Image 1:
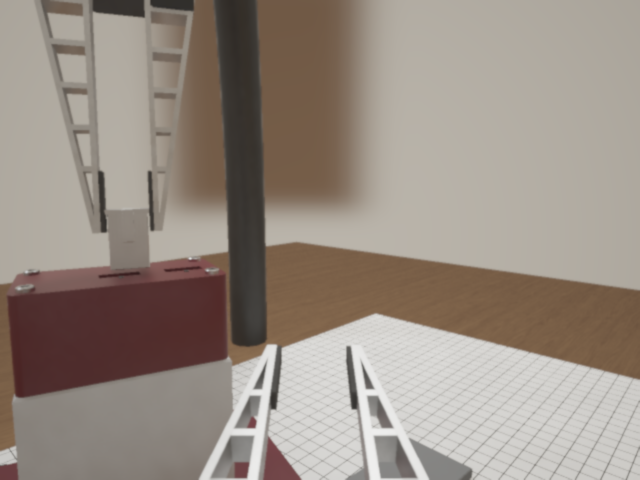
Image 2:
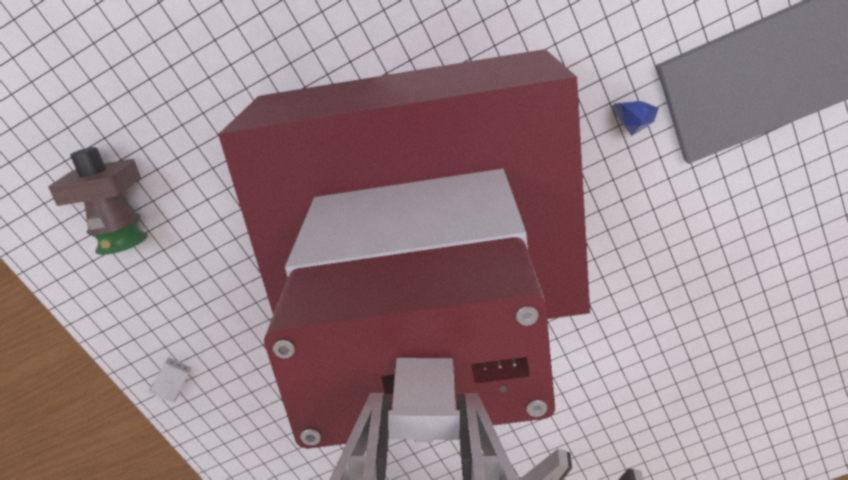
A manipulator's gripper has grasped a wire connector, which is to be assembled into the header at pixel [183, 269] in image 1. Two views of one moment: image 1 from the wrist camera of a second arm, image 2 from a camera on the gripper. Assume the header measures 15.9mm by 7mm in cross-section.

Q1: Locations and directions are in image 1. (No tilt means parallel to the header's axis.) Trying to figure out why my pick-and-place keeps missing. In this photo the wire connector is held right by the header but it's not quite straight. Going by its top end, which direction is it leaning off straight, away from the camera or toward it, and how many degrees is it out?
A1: Away from the camera, 2.1°

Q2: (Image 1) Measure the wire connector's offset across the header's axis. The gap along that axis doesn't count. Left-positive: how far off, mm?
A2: 21.4 mm
